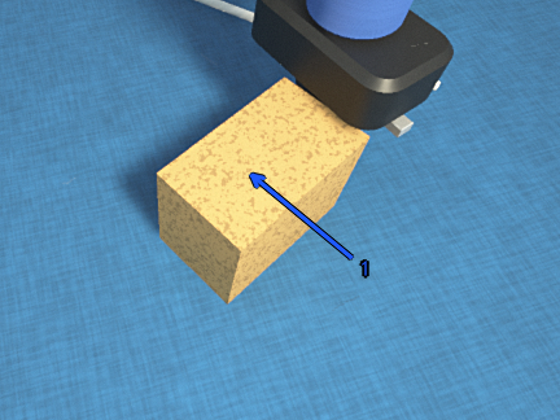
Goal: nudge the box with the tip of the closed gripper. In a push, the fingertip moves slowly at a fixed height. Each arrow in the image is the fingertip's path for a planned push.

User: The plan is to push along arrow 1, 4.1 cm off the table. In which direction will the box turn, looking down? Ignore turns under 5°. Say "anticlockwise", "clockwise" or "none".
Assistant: none
